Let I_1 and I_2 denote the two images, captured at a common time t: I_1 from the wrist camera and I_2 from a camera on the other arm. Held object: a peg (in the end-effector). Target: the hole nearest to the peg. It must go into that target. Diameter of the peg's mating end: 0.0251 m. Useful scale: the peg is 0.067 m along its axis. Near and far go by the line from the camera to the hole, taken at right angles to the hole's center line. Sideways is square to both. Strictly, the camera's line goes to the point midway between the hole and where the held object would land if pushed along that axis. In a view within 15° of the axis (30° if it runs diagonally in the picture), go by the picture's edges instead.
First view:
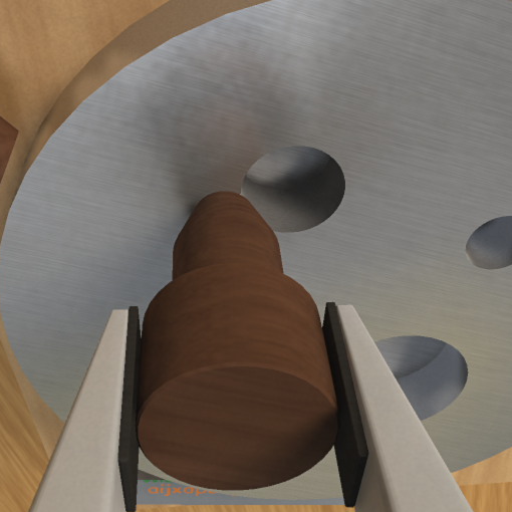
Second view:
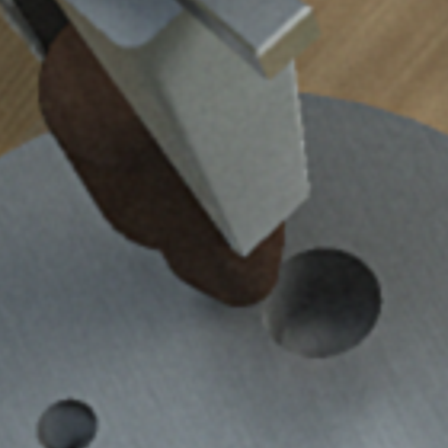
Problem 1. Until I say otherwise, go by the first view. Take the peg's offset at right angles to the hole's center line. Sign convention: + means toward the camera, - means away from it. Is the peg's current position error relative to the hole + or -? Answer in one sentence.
The error is -.

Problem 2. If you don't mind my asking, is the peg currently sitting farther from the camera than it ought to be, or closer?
farther
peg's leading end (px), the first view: (223, 216)
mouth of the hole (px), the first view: (292, 191)
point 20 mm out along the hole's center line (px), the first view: (303, 242)
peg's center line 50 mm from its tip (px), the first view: (233, 365)
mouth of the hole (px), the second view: (321, 302)
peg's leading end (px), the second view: (242, 274)
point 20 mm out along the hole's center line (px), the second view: (300, 254)
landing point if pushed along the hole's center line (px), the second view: (242, 275)
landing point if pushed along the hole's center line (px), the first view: (223, 216)

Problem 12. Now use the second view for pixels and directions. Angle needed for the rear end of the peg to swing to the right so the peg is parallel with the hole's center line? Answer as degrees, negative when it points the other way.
0
